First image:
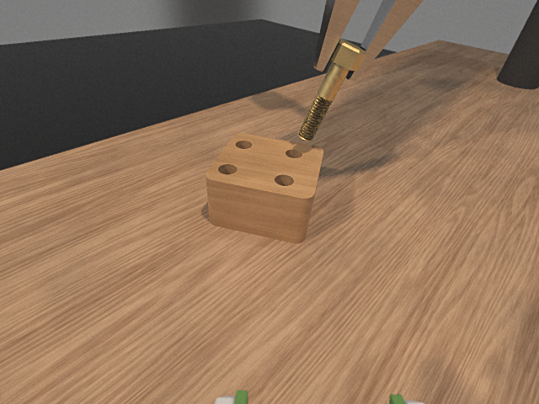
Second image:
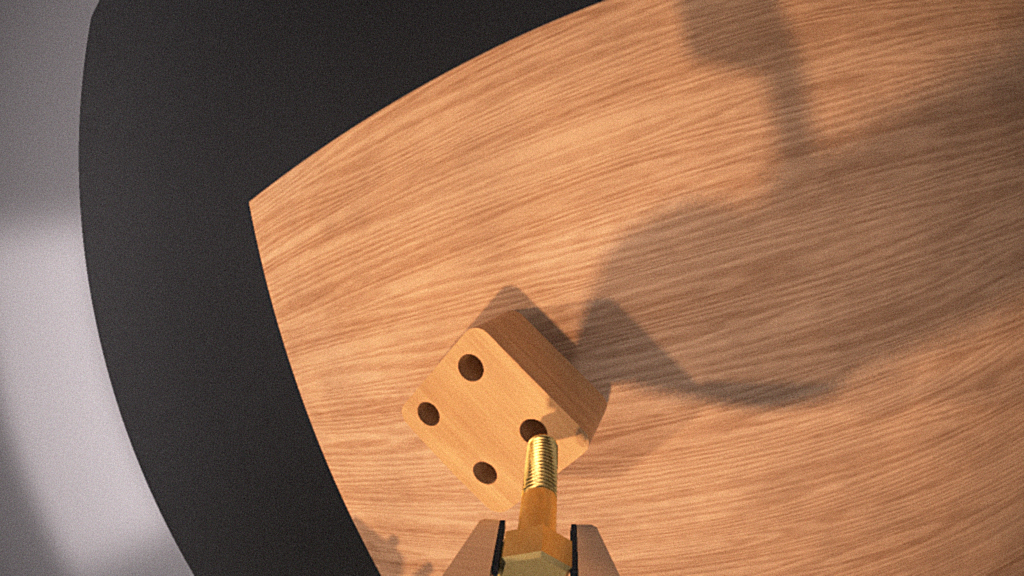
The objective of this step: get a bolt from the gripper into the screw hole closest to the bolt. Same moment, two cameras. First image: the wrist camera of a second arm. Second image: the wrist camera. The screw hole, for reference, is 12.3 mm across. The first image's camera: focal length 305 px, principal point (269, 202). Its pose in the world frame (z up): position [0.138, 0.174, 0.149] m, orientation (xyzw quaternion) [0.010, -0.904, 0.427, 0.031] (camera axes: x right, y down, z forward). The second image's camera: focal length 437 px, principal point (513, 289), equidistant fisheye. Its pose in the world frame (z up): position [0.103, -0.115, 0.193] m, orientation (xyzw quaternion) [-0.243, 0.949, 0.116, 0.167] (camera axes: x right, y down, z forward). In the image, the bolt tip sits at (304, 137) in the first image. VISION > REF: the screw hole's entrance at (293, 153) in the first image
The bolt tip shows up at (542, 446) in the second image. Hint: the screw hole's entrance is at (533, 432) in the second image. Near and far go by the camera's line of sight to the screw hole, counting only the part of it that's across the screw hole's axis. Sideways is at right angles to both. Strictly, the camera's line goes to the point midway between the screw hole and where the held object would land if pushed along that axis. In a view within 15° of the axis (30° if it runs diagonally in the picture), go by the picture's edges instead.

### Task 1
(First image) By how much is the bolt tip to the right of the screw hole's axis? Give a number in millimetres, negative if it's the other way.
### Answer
5.9
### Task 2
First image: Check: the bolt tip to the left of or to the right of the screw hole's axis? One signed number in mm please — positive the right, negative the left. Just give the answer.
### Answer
5.9
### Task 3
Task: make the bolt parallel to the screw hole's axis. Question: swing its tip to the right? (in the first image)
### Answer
yes
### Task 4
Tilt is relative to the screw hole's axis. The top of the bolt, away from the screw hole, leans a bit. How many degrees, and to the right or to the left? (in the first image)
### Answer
17.4° to the right
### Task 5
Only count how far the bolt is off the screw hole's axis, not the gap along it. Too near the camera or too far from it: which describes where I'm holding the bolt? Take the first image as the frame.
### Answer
Too far from it.
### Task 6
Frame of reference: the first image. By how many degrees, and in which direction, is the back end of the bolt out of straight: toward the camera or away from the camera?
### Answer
3.8°, away from the camera
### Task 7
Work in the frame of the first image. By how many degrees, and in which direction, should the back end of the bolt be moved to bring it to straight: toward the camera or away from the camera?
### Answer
3.8°, toward the camera
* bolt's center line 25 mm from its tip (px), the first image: (321, 104)
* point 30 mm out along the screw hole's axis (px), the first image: (299, 113)
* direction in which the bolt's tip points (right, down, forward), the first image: [-0.37, 0.73, 0.57]
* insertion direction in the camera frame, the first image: [-0.07, 0.77, 0.63]
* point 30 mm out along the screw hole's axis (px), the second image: (504, 467)
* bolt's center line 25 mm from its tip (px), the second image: (539, 488)
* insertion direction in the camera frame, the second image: [0.37, -0.14, 0.92]
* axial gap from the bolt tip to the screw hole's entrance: 11.3 mm
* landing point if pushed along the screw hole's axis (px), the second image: (551, 433)
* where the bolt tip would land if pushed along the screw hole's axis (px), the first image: (302, 151)
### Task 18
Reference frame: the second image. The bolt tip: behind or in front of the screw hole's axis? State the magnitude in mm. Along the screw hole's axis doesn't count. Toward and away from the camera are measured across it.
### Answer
in front, 4.6 mm
